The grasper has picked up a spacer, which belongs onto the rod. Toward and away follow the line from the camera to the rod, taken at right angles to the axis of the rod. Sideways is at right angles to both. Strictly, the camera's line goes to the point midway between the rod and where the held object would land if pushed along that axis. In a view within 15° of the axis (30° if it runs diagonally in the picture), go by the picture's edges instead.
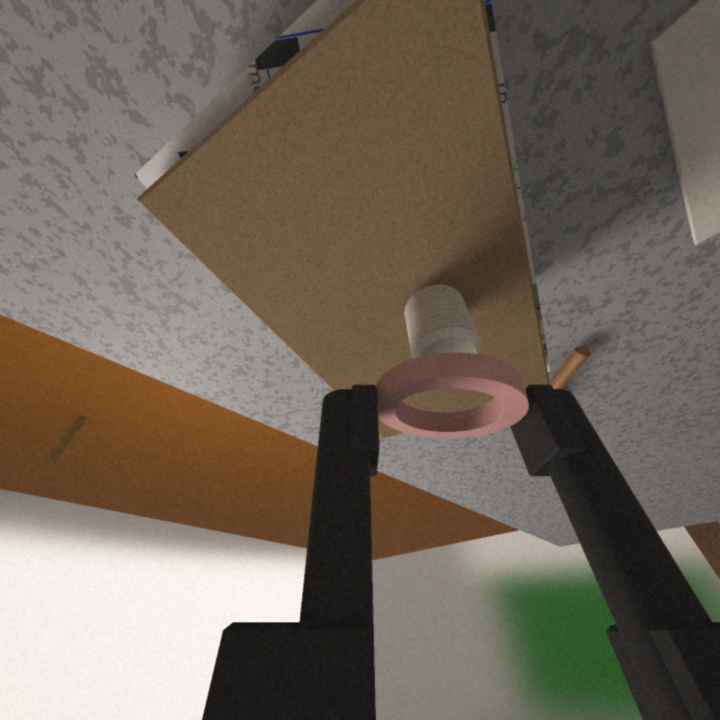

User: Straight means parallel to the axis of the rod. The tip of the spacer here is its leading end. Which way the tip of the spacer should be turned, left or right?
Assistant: It should be turned to the left.
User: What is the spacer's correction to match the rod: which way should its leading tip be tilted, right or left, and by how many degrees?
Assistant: Left, 8.3 degrees
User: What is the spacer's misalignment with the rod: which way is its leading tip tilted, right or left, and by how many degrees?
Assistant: Right, 8.3 degrees
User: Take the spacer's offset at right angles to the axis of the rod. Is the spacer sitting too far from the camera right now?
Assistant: Yes
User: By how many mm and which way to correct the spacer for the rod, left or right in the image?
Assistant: 3.1 mm right
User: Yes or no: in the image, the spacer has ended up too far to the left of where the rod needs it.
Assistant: Yes
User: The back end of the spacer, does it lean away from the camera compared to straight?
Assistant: Yes
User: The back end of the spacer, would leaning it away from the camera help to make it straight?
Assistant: No
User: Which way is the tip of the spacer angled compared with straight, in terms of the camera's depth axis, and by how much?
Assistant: Toward the camera, 7.7°
